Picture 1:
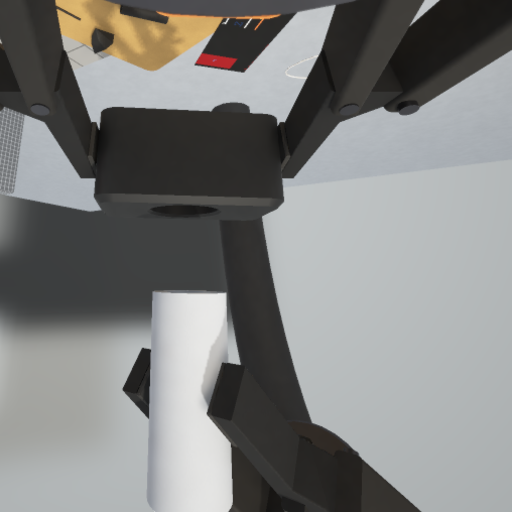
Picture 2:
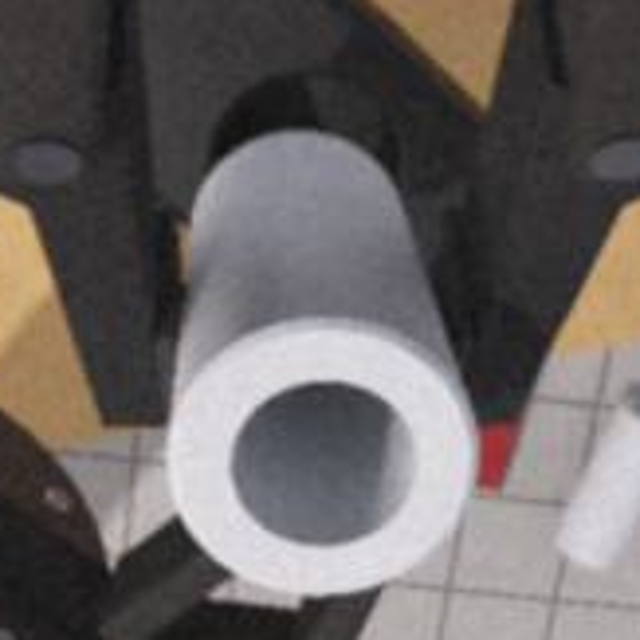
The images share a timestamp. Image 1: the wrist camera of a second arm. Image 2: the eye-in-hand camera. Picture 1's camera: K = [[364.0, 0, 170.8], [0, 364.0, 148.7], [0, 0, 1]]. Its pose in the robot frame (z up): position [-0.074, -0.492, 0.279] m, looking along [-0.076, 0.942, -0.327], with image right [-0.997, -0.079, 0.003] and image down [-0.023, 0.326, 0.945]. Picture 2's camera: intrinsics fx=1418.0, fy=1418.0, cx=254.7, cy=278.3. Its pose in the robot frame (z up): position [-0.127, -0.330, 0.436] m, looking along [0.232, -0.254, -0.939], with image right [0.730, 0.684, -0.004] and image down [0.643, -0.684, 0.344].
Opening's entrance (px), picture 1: (184, 211)
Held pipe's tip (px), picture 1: (189, 291)
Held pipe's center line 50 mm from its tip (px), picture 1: (189, 480)
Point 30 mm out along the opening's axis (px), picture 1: (183, 302)
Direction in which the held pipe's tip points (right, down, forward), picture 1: [0.01, -0.94, 0.33]
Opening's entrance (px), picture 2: (306, 168)
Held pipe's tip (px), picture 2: (297, 234)
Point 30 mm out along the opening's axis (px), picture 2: (318, 245)
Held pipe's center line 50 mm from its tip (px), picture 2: (321, 440)
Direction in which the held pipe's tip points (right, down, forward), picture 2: [-0.01, -0.36, 0.93]
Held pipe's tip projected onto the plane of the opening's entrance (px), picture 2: (290, 168)
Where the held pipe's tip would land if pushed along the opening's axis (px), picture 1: (189, 211)

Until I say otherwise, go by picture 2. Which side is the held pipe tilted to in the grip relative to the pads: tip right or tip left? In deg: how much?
0°

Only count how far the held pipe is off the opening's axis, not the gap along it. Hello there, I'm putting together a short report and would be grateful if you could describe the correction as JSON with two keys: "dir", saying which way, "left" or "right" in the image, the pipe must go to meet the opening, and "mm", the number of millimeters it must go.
{"dir": "right", "mm": 2.1}

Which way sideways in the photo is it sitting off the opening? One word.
left
